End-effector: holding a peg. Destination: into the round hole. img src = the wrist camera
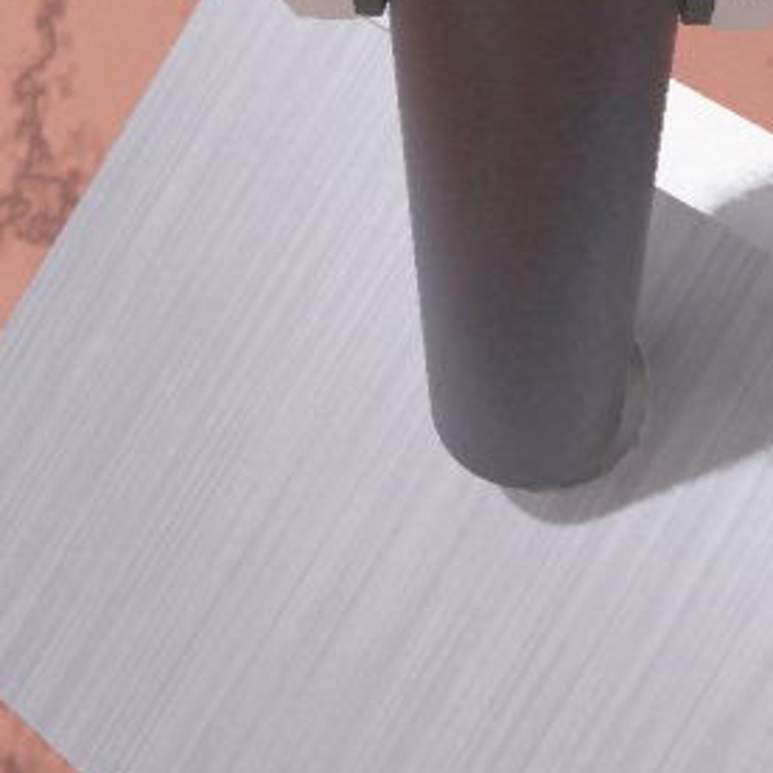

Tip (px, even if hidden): [526, 405]
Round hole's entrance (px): [552, 389]
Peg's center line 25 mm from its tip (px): [529, 269]
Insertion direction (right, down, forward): [0.31, 0.21, 0.93]
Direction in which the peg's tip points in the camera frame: [-0.01, 0.60, 0.80]
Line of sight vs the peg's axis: 25°
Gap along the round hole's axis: 6.6 mm
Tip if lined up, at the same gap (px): [531, 386]
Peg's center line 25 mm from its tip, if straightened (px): [423, 398]
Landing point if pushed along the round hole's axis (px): [548, 407]
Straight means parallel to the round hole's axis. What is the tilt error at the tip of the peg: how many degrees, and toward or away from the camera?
17° away from the camera
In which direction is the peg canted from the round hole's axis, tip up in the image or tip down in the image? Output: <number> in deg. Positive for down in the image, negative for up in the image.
26
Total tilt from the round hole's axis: 30°
